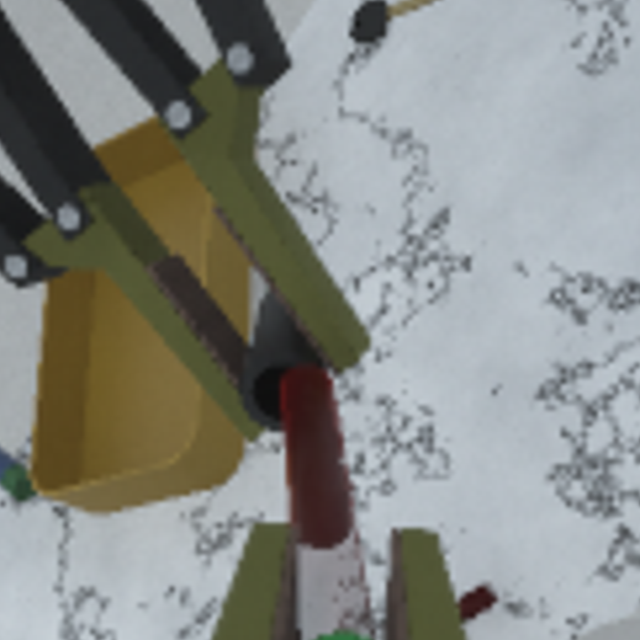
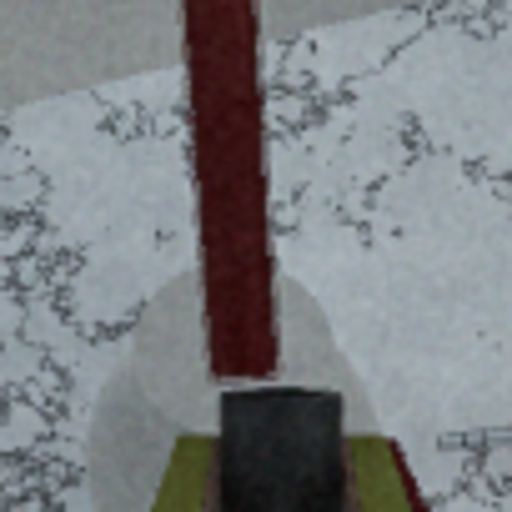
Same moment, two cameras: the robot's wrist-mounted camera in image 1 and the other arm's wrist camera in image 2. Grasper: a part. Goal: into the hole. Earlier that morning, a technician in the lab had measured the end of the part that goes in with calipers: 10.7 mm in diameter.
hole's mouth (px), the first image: (282,393)
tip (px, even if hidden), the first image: (307,388)
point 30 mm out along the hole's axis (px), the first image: (270,461)
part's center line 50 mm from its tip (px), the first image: (322,518)
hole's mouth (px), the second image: (281,394)
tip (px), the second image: (244,381)
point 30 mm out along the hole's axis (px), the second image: (282,161)
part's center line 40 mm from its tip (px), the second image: (223,74)
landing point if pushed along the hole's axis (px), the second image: (244,392)
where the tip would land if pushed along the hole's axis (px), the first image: (307,385)
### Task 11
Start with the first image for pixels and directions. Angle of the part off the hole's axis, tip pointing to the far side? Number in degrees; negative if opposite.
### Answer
0
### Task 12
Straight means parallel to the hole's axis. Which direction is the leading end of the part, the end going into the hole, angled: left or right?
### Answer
left
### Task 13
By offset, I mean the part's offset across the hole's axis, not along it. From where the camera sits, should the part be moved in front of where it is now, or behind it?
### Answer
behind
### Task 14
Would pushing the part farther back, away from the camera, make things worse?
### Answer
No
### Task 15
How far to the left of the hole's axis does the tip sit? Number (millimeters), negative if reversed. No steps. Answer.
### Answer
-4.8
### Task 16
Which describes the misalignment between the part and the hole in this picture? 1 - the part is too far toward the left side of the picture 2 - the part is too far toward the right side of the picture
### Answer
2
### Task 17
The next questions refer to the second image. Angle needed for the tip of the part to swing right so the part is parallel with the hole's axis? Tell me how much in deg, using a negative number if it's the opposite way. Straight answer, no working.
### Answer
-4
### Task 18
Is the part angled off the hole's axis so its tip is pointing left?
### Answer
no
